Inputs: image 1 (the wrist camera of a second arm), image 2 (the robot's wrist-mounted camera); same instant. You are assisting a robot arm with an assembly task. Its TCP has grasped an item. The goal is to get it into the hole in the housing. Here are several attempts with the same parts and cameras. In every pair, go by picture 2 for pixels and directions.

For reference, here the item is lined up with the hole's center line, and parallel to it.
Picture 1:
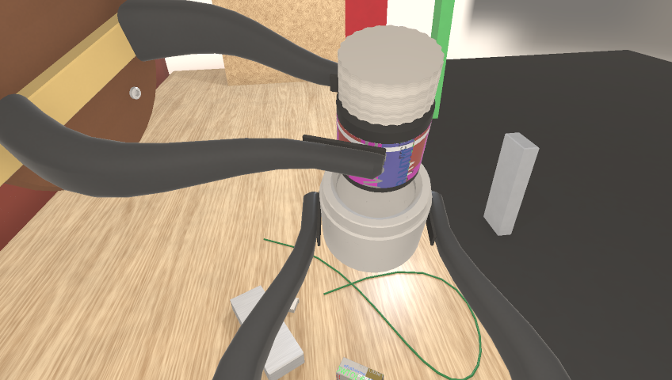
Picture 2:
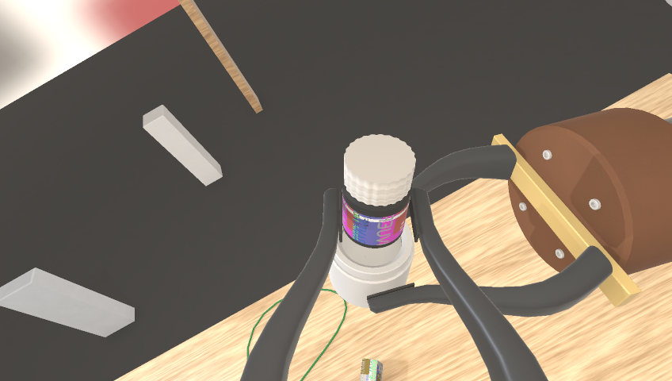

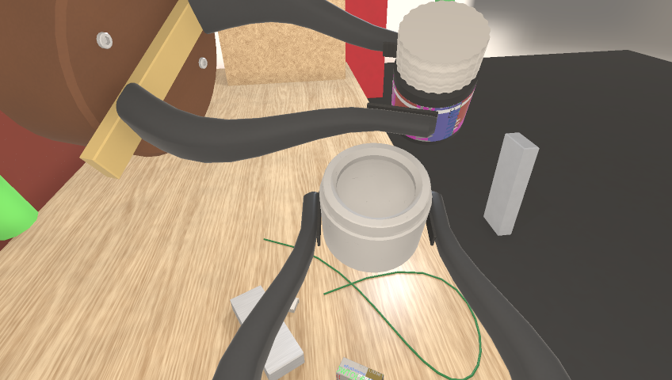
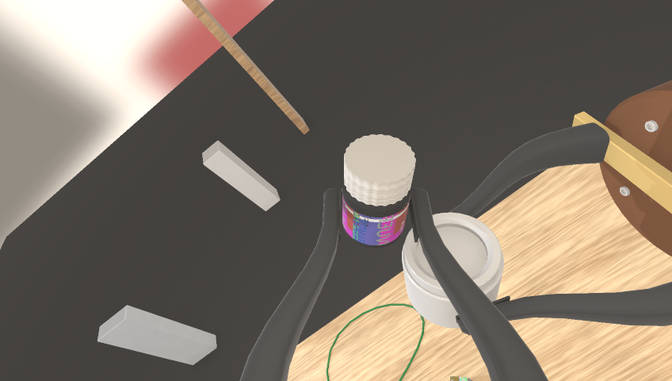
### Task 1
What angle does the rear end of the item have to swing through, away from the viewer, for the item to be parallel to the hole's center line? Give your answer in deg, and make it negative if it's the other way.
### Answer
1
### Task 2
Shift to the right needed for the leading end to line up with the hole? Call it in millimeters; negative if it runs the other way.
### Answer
32
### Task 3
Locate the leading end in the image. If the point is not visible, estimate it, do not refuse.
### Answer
(372,224)
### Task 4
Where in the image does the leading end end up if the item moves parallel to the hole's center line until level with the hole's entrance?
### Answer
(374,231)
